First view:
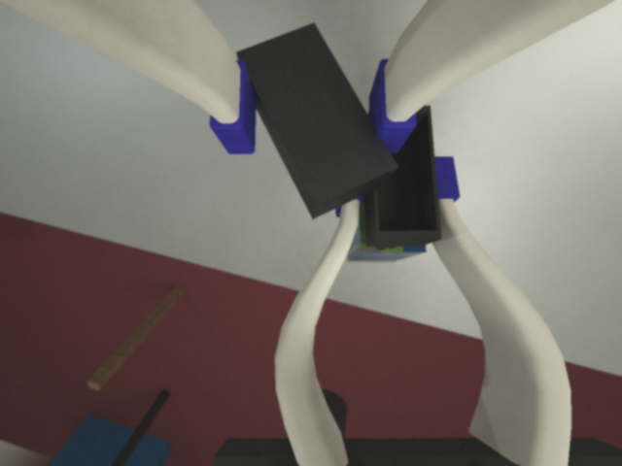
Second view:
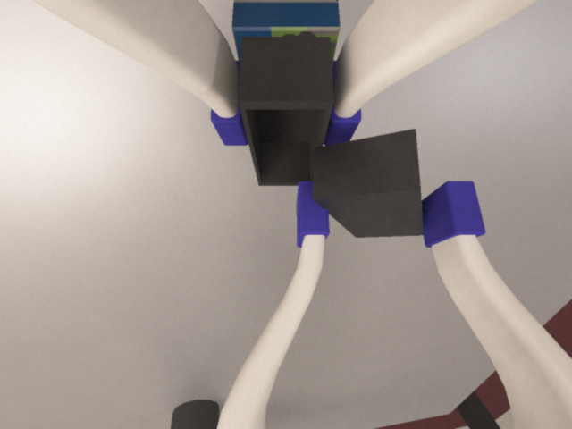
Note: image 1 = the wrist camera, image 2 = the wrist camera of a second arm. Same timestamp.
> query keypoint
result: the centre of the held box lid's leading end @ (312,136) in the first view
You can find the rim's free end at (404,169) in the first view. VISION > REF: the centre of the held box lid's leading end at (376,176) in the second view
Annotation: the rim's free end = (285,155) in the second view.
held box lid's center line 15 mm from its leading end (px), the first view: (314,110)
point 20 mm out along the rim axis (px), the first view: (425,142)
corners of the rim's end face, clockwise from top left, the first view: (370,105), (430,105), (441,239), (376,239)
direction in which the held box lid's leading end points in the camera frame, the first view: [-0.05, 0.20, 0.98]
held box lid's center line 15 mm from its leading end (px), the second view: (378,217)
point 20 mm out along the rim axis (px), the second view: (285,214)
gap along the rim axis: 2.1 mm
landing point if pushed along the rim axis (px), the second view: (375,171)
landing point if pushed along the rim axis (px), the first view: (312,138)
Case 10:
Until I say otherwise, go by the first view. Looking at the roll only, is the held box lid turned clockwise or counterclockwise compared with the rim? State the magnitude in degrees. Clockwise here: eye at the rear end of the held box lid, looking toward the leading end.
counterclockwise, 26°
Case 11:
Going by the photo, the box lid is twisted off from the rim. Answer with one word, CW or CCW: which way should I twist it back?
CW
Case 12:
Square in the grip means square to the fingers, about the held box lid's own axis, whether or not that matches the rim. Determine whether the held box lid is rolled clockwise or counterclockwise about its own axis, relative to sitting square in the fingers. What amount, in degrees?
counterclockwise, 26°
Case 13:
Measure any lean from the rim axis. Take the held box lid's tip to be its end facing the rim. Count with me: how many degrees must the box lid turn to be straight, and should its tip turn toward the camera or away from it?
2 degrees, away from the camera.
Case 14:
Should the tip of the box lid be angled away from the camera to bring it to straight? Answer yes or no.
yes
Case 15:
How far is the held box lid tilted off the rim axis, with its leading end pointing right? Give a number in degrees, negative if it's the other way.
-3
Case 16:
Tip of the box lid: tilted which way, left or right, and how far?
3° to the left
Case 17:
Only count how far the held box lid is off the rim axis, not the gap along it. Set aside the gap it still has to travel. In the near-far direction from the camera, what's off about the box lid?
It's too far from the camera.
